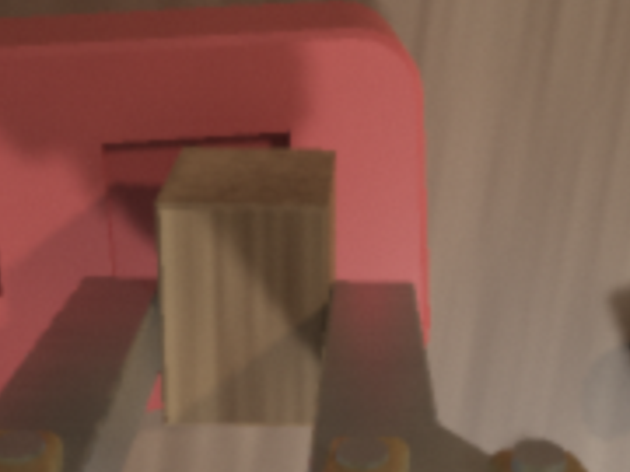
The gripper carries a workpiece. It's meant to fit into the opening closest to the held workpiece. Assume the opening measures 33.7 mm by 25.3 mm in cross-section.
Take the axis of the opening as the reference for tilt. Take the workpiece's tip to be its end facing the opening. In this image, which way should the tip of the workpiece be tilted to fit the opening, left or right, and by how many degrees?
Left, 7 degrees

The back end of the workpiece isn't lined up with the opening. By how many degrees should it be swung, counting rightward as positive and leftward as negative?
+7°

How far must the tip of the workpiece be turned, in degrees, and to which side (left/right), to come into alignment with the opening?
7 degrees, left

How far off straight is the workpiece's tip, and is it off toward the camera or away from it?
3°, toward the camera

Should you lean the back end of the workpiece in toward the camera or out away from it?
toward

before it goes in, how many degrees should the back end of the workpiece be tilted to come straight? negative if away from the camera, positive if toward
+3°

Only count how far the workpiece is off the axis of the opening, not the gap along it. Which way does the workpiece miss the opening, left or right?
right

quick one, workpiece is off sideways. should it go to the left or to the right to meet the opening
to the left

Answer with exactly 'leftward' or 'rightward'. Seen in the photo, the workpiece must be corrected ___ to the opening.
leftward

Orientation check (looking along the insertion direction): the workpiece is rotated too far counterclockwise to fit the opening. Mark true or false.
False

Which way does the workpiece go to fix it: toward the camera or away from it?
Away from the camera, 4.4 mm.

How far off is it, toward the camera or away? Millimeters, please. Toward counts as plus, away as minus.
+4.4 mm
